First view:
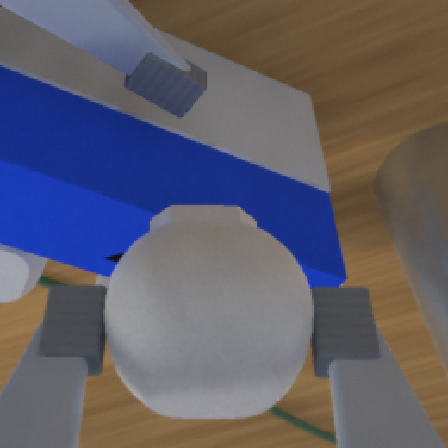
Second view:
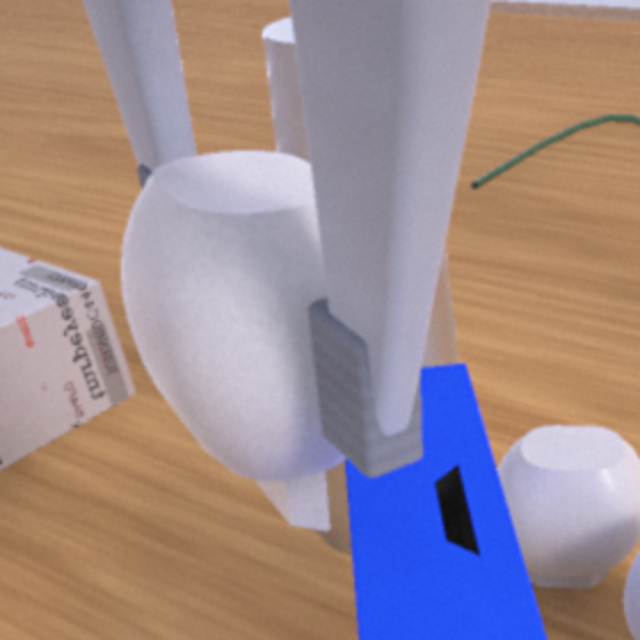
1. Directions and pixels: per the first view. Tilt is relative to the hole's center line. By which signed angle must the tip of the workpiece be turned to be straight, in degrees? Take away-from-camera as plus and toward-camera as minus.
+5°

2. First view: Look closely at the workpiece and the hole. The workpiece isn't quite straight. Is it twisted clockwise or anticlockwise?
anticlockwise

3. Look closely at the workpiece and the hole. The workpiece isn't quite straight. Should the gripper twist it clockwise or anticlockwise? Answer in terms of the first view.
clockwise

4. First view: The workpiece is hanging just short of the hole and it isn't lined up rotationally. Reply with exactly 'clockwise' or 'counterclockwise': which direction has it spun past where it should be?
counterclockwise

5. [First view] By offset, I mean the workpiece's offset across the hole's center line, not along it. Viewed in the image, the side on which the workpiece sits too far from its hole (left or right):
Right

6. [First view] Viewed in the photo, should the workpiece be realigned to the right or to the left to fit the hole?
Left

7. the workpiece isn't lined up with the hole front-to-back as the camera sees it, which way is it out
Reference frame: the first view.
forward, toward the camera

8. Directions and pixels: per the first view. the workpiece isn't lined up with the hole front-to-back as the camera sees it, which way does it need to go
back, away from the camera

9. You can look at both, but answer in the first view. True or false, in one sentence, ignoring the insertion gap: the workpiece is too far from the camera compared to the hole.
False, it is not too far from the camera.
